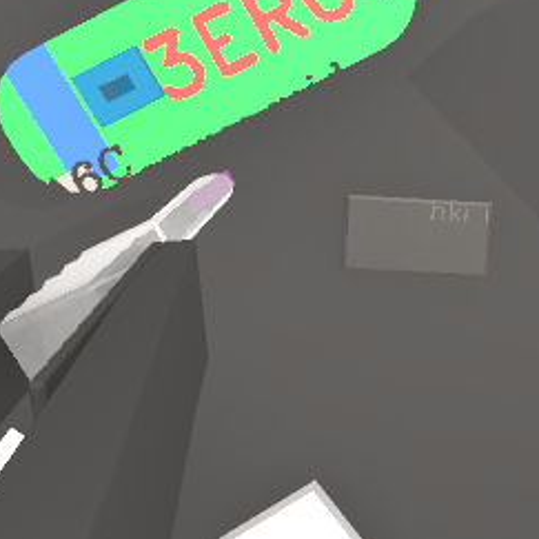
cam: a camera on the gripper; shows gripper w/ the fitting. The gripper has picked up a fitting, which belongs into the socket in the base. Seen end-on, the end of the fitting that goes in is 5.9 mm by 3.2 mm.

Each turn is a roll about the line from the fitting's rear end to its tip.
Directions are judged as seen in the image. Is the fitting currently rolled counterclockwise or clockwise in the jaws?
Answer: Counterclockwise
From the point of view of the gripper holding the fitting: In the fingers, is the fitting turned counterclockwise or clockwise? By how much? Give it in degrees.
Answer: Counterclockwise, 23.7°
